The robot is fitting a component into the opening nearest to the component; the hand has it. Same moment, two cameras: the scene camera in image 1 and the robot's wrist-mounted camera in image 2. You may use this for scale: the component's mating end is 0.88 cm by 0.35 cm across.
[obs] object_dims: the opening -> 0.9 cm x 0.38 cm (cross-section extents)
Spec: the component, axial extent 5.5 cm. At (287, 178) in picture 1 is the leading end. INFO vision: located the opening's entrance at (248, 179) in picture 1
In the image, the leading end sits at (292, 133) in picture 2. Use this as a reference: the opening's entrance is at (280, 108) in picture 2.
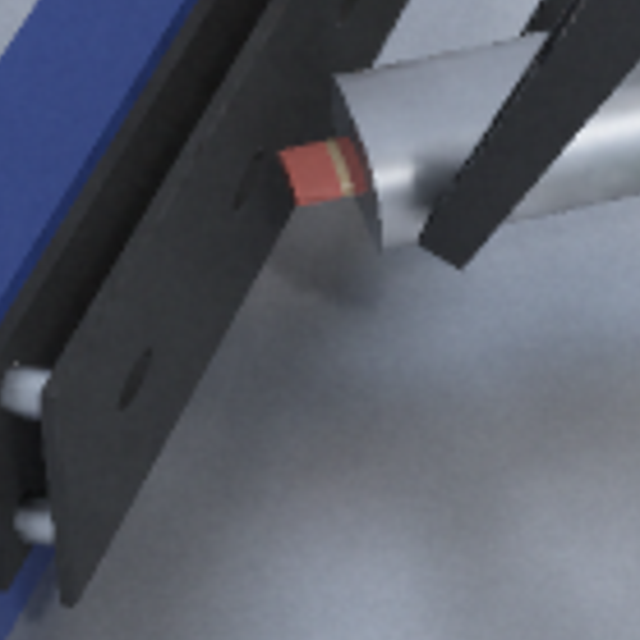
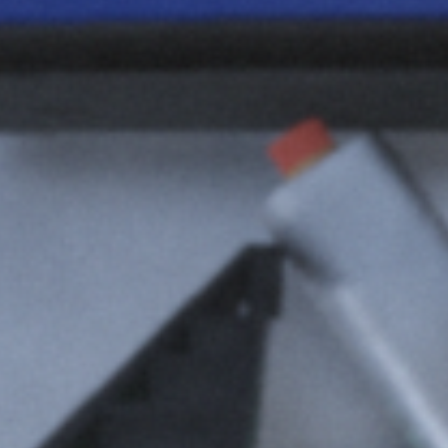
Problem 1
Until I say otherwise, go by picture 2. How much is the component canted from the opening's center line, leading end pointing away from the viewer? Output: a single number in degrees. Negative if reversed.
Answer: 4
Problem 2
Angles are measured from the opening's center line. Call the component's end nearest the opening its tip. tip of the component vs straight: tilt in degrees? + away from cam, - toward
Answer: +4°
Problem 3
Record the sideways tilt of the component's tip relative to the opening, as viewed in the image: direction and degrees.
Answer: Left, 33°
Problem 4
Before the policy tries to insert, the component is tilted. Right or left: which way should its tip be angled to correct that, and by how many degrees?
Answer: Right, 33 degrees
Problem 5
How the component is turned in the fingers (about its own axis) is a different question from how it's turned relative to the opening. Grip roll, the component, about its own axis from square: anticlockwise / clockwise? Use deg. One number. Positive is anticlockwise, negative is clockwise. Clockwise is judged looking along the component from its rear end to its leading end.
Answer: -1
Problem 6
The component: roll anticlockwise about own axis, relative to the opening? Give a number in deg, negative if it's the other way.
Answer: -2
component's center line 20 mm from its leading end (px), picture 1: (474, 138)
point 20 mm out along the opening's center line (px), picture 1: (432, 215)
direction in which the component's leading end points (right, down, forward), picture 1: [-0.96, 0.20, -0.18]
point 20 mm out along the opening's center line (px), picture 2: (279, 245)
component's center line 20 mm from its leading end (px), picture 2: (370, 247)
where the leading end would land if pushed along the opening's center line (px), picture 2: (292, 109)
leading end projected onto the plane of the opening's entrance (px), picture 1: (254, 172)
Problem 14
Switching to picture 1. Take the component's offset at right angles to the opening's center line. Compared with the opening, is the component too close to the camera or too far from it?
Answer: Too far
